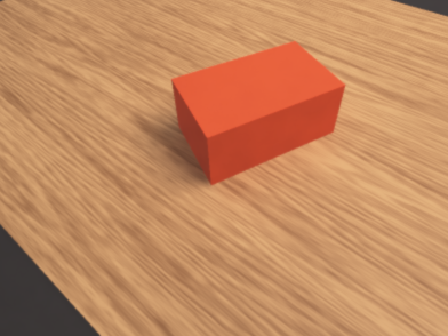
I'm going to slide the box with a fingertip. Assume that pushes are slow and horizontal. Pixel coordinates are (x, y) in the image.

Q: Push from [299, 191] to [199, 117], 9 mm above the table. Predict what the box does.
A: It slides, and turns clockwise by about 55° (seen from above).
